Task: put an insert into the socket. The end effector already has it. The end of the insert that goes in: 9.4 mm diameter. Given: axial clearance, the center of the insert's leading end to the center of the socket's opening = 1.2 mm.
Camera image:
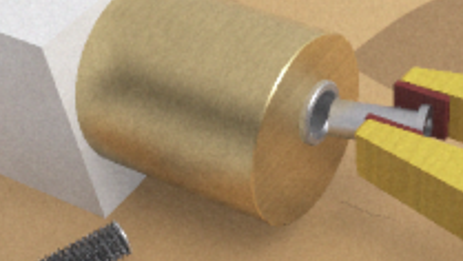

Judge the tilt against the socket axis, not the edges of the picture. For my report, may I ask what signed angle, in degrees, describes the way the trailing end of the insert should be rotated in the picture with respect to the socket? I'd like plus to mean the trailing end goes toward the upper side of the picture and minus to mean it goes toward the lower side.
-10.1°

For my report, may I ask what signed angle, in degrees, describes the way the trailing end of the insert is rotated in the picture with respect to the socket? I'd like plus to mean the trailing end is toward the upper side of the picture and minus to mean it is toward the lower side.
+10.1°

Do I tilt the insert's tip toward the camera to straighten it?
No.

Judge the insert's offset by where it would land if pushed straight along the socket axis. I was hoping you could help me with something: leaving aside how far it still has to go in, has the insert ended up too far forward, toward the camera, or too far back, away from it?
back

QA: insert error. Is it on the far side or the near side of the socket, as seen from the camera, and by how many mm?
Far side, 3.5 mm

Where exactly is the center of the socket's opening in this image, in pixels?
[323, 114]

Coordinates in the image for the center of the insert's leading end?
[333, 117]

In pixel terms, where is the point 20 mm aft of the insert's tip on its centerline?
[413, 129]

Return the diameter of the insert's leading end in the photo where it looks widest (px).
38 px

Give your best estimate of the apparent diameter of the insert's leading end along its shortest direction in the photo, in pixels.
10 px

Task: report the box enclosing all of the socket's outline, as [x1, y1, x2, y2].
[311, 93, 334, 135]

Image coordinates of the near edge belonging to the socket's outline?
[314, 111]

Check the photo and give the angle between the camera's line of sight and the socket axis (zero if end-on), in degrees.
64.5°

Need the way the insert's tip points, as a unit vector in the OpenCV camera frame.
[-0.96, -0.17, 0.21]

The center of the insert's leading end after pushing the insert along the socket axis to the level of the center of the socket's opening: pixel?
[329, 116]
